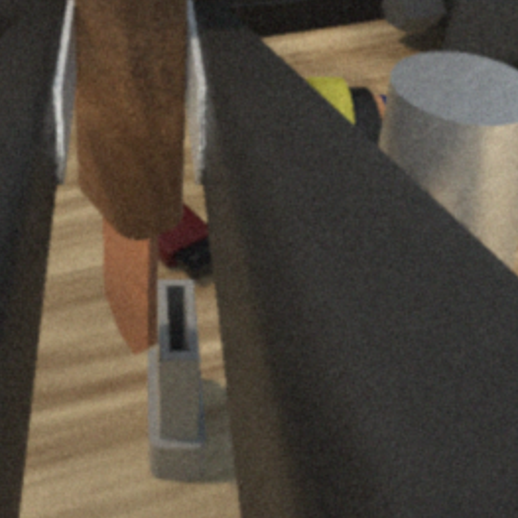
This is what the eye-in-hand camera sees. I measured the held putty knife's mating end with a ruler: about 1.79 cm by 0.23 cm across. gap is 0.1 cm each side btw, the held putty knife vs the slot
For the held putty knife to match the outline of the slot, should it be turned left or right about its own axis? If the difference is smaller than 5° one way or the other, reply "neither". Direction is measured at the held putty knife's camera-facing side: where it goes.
Left
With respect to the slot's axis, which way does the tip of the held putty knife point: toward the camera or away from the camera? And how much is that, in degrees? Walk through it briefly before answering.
If it were straight, the held putty knife would be seen about 44° from end-on
It's seen about 42° from end-on
Its top leans 44 - 42 = 2° toward the camera, so its tip points away from the camera
Answer: Away, 2°
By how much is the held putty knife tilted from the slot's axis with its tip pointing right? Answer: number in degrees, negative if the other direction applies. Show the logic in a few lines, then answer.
Tip at [129, 343]
50 mm back along its center line: [128, 156]
If it were straight, that would be at [129, 150]
The difference has a component of 0.4 px left
At about 5.15 px/mm, that's 0.4 / 5.15 = 0.1 mm
Its top leans asin(0.1 / 50) = 0° that way
Answer: 0
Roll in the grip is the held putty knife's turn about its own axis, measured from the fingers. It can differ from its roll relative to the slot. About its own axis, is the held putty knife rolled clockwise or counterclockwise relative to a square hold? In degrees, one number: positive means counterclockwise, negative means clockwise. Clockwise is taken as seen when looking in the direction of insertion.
32
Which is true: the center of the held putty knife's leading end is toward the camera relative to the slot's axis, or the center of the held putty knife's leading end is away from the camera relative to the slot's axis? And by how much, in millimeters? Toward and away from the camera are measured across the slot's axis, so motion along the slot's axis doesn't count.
Toward, 8.3 mm
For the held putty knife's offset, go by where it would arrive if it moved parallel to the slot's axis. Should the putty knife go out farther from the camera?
Yes
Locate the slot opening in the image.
[177, 317]
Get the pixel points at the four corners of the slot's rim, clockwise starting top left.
[166, 285], [184, 285], [189, 352], [169, 352]
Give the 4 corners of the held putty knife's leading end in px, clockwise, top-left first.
[120, 335], [124, 333], [139, 352], [135, 355]
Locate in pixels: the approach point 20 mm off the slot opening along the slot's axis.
[179, 246]
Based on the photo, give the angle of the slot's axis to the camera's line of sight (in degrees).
45°
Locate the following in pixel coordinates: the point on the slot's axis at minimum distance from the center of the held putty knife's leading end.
[177, 316]
